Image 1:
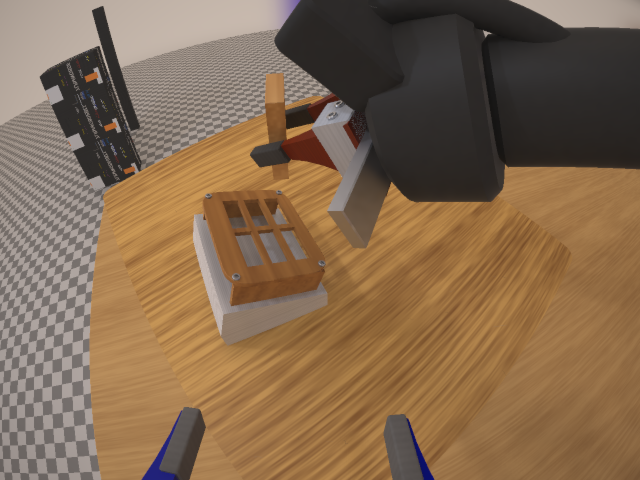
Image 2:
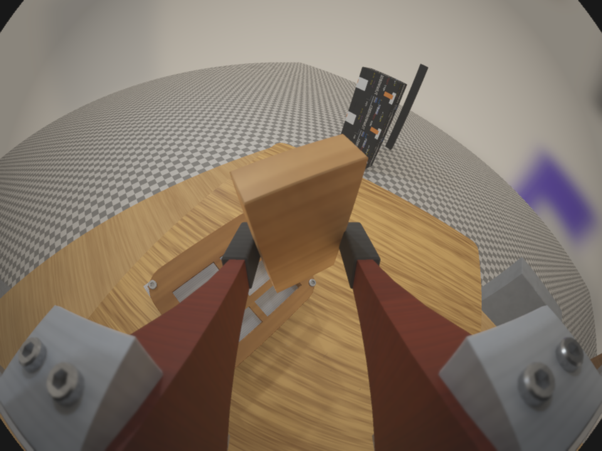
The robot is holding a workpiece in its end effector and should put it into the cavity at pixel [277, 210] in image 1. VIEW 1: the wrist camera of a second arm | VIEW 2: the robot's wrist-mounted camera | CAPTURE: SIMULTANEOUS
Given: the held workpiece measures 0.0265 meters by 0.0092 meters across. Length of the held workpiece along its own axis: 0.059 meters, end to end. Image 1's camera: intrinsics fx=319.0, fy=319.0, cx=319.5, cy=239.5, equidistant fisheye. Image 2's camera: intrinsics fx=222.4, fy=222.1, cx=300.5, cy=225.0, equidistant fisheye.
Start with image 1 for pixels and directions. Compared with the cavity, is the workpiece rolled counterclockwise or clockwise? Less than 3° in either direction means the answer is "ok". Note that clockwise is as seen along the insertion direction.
clockwise
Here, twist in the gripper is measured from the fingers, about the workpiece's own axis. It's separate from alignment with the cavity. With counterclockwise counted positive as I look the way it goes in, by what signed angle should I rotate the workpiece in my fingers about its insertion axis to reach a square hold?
-27.8°
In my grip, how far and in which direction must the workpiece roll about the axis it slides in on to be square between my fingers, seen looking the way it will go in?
27.8° clockwise
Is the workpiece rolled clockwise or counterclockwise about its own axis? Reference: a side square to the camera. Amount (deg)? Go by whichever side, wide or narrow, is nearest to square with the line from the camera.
2.4° clockwise
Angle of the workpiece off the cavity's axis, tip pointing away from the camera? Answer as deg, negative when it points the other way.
22.5
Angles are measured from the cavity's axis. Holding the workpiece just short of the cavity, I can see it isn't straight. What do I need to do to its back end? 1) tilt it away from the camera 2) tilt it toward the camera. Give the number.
1
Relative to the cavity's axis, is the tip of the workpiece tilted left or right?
right
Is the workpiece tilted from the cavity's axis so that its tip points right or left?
right
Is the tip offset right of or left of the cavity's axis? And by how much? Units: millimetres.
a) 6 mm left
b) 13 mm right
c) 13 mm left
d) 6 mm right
a
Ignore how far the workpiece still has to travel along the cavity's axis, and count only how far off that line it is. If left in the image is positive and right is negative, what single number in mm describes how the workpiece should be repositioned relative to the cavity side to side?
-6 mm
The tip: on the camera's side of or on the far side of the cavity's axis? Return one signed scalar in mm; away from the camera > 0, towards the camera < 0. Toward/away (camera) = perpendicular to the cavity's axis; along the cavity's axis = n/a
-3
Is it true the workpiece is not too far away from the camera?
Yes
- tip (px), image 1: (280, 163)
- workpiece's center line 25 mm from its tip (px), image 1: (278, 135)
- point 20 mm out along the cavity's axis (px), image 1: (283, 187)
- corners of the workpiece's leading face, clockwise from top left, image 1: (273, 149), (287, 148), (288, 179), (273, 180)
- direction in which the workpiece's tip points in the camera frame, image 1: [-0.04, 0.46, 0.89]
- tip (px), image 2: (300, 270)
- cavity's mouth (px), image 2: (279, 293)
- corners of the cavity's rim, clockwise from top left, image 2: (254, 301), (289, 270), (302, 285), (268, 317)
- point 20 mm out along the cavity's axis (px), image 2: (292, 288)
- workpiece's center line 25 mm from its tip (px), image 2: (300, 242)
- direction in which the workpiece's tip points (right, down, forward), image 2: [0.00, 0.52, 0.85]
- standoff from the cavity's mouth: 38 mm
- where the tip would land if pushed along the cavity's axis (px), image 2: (272, 283)
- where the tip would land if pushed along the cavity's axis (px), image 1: (268, 210)
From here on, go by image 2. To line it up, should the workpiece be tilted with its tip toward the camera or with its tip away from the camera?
Tilt it 19.9° with its tip toward the camera.
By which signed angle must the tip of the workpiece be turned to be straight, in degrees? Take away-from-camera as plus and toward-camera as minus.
-19.9°
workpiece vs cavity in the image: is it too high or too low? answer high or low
high
